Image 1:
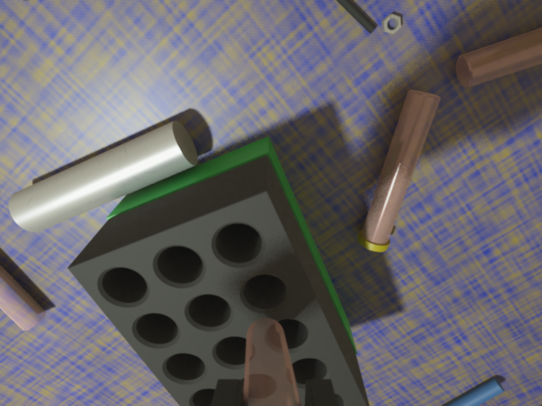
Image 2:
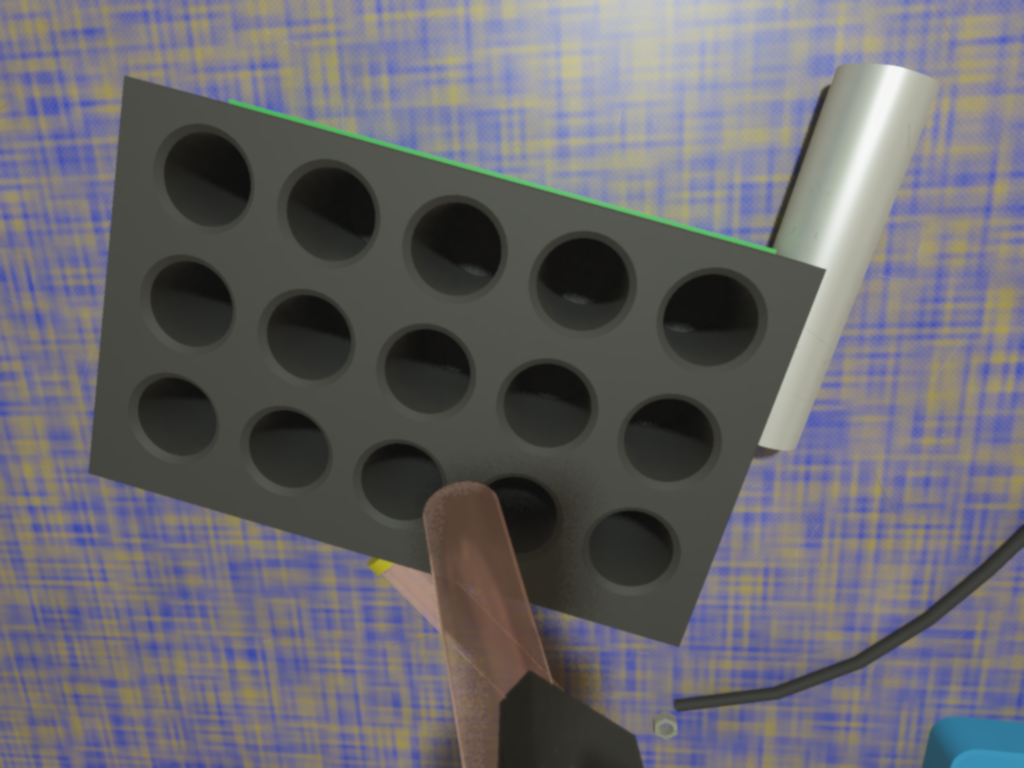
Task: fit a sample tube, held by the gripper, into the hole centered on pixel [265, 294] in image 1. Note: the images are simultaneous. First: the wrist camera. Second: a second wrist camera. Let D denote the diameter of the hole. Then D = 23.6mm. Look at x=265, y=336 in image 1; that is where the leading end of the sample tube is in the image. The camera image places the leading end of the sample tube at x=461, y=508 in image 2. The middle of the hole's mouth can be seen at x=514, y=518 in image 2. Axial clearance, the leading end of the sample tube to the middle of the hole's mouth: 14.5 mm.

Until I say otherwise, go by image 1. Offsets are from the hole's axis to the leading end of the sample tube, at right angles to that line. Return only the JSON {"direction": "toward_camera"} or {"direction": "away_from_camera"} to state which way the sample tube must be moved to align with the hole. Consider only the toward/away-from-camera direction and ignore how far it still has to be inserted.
{"direction": "toward_camera"}

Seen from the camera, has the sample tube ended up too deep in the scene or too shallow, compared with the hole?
Too deep

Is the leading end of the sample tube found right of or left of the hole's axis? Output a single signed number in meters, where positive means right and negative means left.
0.0005

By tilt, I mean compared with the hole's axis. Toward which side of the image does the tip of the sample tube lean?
Left

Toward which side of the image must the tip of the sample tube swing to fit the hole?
Right

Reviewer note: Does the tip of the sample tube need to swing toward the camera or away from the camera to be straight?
The tip needs to swing 26° toward the camera.

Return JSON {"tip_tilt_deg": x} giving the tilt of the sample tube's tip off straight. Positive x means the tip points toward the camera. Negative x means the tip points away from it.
{"tip_tilt_deg": -26}
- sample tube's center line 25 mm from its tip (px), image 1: x=267, y=356
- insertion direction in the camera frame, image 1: [-0.01, -0.43, 0.90]
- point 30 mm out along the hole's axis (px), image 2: x=500, y=575
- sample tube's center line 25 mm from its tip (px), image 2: x=478, y=583
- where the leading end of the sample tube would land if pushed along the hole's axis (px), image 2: x=470, y=486
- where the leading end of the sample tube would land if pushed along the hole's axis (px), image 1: x=265, y=316

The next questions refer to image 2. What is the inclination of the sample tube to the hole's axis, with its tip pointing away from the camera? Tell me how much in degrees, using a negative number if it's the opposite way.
-12

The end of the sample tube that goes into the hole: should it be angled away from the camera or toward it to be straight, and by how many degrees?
Away from the camera, 12°
